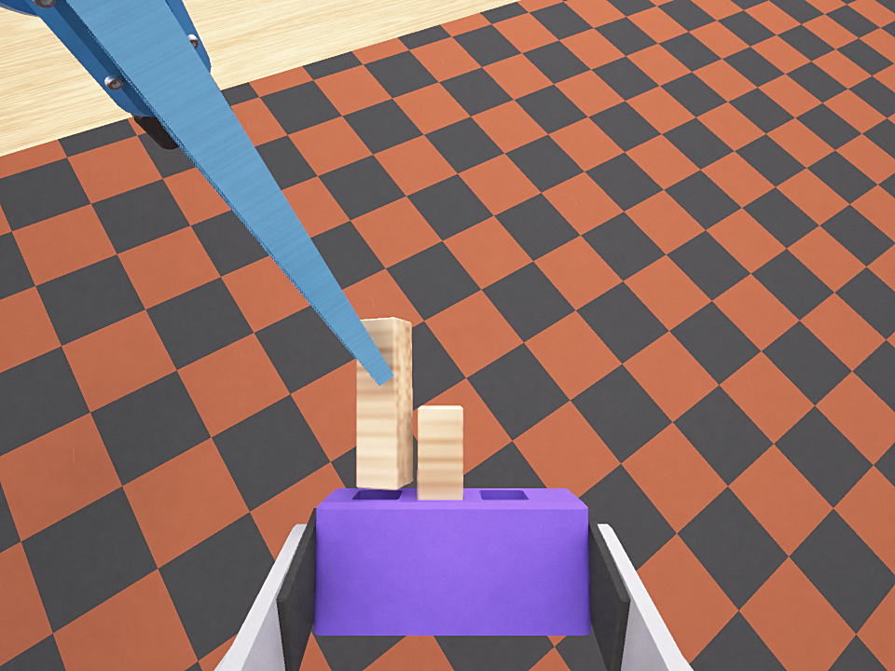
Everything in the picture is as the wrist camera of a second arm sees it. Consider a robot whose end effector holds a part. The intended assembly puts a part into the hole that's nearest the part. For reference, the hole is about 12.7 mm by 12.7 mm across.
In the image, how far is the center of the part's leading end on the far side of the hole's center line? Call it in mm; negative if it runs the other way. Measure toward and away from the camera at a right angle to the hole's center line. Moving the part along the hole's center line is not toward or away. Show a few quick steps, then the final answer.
Leading end at (385, 485), hole at (378, 494)
Gap along the axis ≈ 2.5 mm
Pushed straight in, it lands at (385, 494)
Its miss has a component of 0.4 px farther from the camera
Scale that way ≈ 0.77 px/mm
Offset = 0.4 / 0.77 = 0.5 mm
=> 0.5
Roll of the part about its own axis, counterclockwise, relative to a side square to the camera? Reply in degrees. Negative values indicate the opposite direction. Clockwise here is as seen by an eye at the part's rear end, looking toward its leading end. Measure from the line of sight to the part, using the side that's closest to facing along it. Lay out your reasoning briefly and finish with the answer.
Across its leading end, its midline runs from (367, 484) to (404, 486)
Square to the camera, that would run from (364, 485) to (406, 484)
So it's rolled about 26° clockwise
=> -26
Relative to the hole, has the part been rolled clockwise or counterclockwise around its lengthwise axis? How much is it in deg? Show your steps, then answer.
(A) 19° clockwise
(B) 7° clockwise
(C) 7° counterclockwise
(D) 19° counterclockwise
Across its leading end, its midline runs from (367, 484) to (404, 486)
Matched to the hole, that would run from (364, 485) to (406, 484)
So it's rolled about 19° clockwise
=> A
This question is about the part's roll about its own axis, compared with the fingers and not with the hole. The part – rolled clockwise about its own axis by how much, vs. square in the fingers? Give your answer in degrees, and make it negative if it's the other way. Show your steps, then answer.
Across its leading end, its midline runs from (367, 484) to (404, 486)
Square in the fingers, that would run from (364, 486) to (406, 484)
So it's rolled about 28° clockwise
=> 28
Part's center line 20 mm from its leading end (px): (385, 412)
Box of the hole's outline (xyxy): [350, 490, 402, 500]
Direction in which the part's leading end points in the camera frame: [0.02, 1.00, -0.10]
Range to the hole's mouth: 14.5 cm
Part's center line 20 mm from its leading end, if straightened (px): (386, 412)
